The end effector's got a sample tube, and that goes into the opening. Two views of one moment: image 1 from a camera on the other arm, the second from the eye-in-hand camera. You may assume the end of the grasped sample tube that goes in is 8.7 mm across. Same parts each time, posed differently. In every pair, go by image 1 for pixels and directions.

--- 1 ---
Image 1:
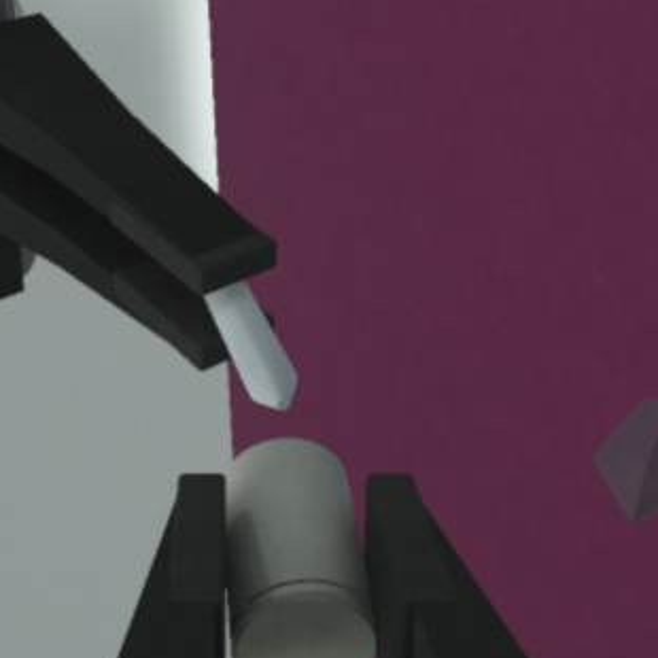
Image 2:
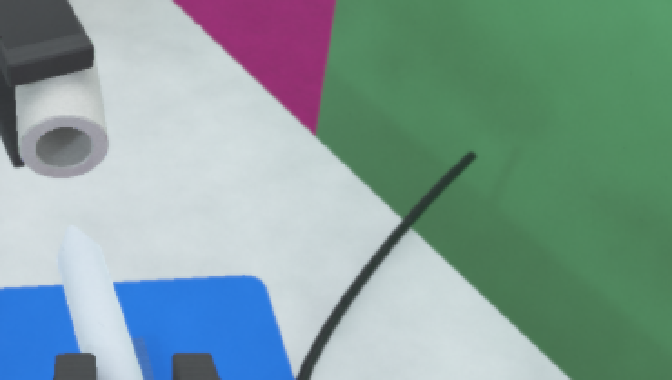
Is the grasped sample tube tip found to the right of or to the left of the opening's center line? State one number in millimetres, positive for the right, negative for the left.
1.7
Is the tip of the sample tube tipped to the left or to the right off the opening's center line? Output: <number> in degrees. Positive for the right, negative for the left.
10
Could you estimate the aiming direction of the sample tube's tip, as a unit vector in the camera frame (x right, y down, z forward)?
[0.20, 0.36, -0.91]

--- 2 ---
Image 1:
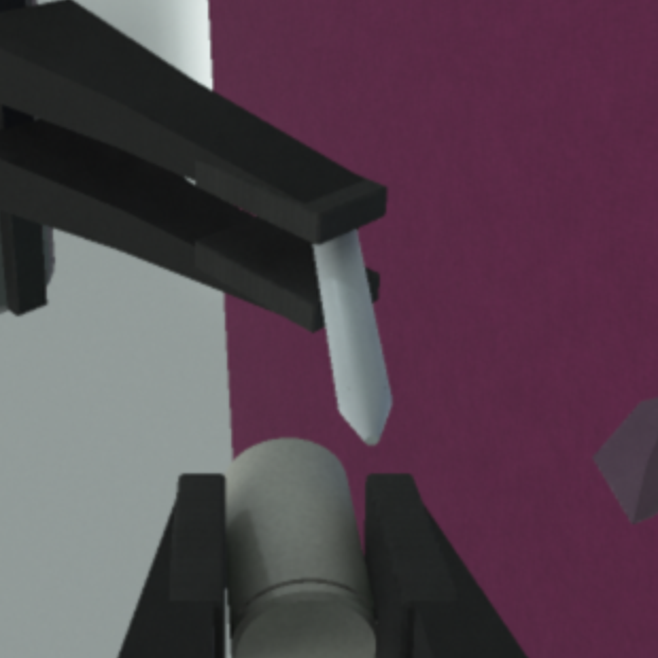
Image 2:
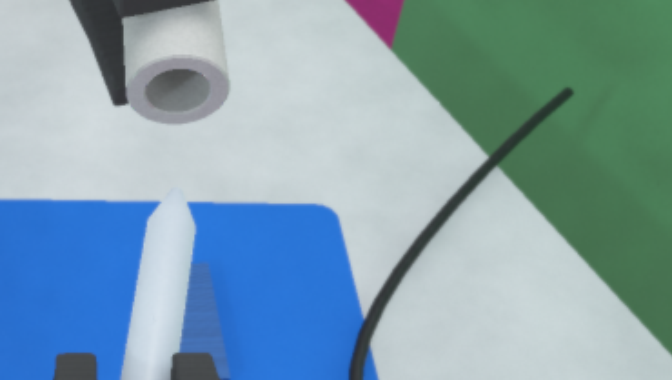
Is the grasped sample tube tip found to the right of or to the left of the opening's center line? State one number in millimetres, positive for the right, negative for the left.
14.4
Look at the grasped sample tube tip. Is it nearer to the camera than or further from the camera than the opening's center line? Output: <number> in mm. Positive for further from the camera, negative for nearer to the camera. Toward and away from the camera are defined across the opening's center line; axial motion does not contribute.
3.3
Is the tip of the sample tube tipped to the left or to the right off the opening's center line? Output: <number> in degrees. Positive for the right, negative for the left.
-2
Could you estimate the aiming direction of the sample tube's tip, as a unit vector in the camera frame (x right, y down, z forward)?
[0.04, 0.62, -0.78]

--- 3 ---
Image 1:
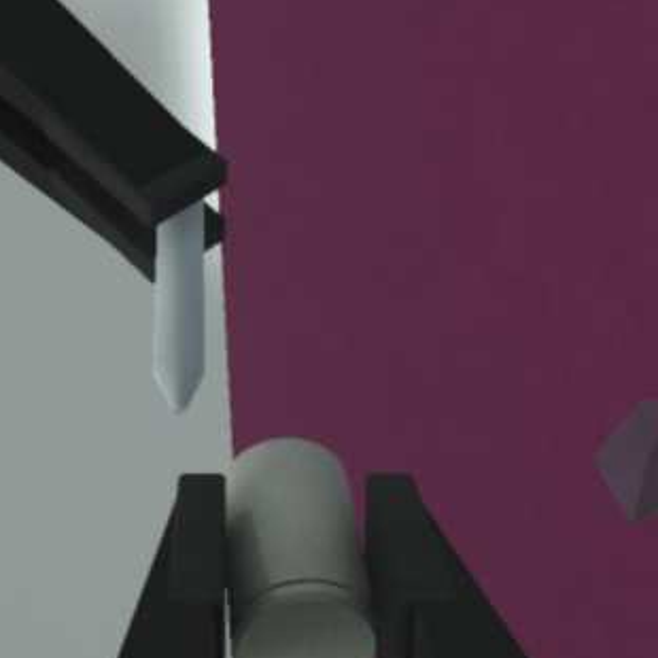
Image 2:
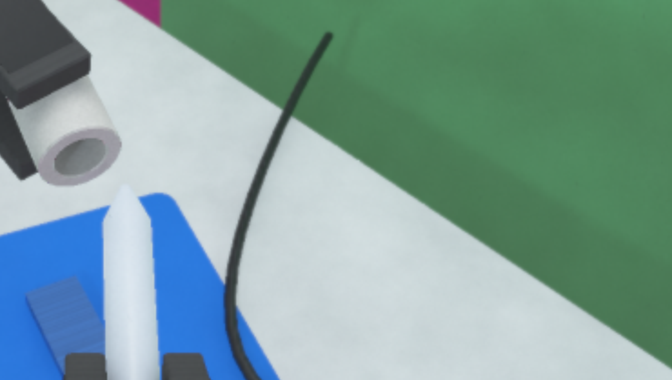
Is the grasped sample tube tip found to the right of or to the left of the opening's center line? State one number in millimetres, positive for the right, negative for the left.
-15.2
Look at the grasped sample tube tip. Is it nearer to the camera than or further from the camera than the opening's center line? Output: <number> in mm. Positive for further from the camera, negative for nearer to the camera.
0.1
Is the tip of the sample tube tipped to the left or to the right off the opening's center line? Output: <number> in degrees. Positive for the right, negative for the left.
-2
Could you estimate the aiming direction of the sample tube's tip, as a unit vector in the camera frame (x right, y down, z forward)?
[0.02, 0.74, -0.67]

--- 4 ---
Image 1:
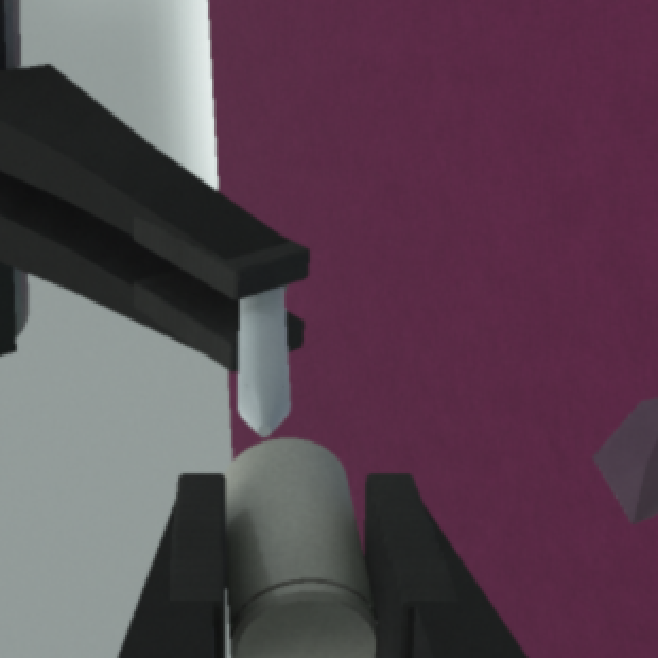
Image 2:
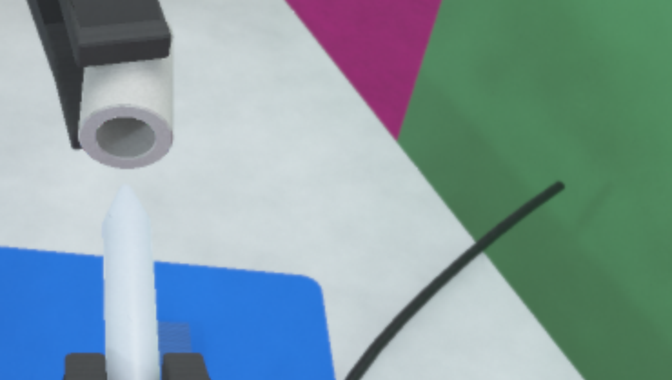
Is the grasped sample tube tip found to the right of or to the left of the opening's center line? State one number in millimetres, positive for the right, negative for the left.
-1.9
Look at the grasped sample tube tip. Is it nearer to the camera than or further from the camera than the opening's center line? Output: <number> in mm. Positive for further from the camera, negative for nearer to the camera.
0.1
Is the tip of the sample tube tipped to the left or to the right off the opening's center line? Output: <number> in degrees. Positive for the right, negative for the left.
-3
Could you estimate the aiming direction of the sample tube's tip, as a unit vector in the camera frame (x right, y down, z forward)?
[-0.02, 0.40, -0.92]

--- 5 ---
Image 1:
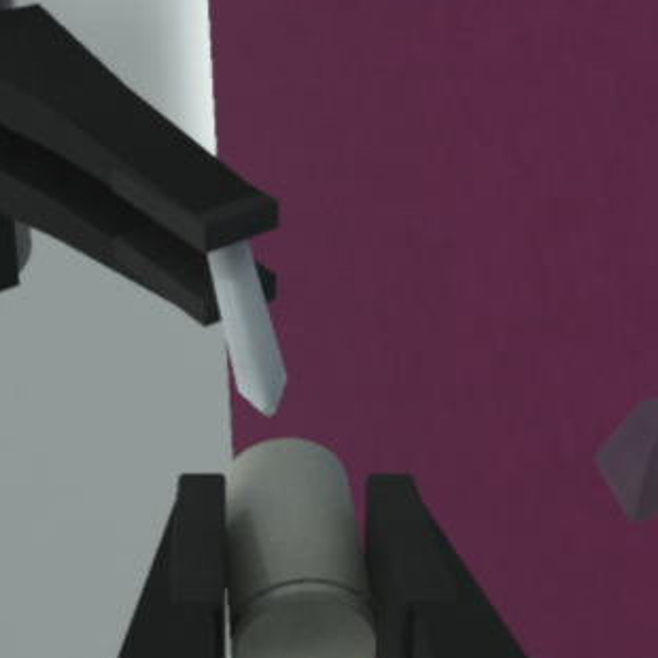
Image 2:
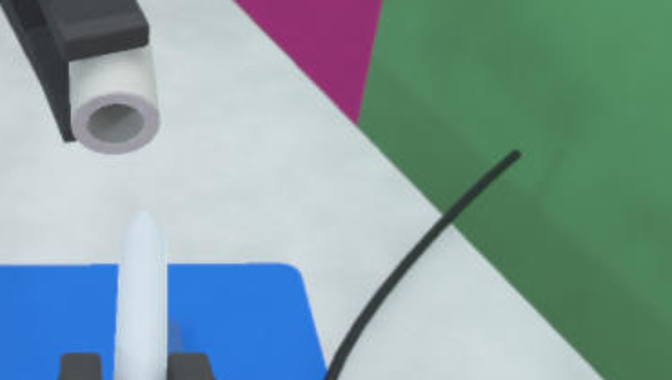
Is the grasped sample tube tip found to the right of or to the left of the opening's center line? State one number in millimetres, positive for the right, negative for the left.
-0.7
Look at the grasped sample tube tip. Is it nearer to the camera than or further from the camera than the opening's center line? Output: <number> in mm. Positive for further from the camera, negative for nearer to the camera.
4.0
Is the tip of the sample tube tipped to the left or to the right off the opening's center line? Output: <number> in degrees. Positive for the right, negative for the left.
5
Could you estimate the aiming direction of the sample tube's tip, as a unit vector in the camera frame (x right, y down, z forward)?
[0.14, 0.55, -0.83]

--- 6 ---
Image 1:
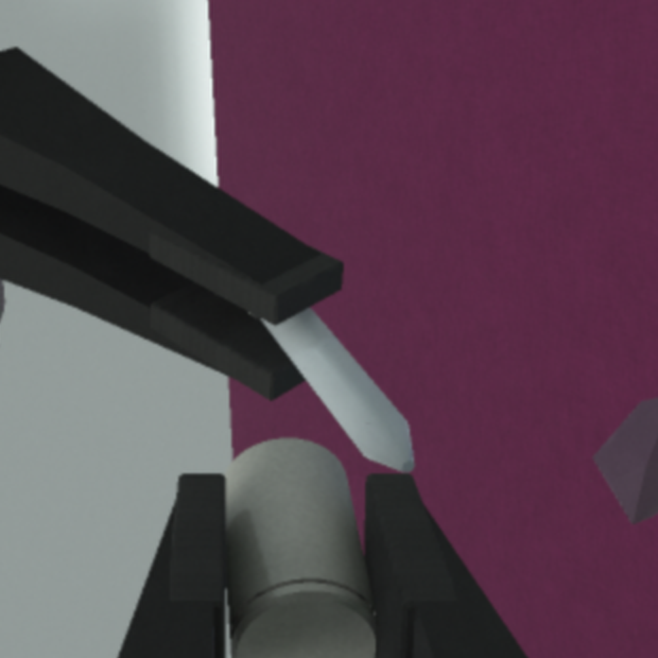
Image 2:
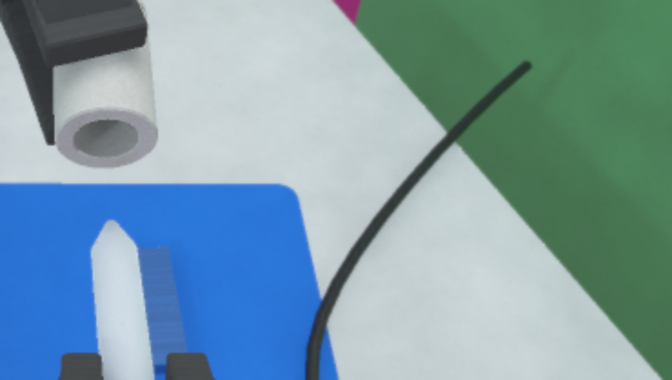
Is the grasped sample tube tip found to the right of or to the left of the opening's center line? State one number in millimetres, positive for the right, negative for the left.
18.7
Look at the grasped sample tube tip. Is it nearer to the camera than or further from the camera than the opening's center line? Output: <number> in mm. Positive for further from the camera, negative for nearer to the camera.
5.7
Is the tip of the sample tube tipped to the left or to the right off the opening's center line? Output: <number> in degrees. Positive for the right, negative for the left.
17
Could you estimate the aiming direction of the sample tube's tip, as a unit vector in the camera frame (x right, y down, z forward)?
[0.34, 0.43, -0.83]
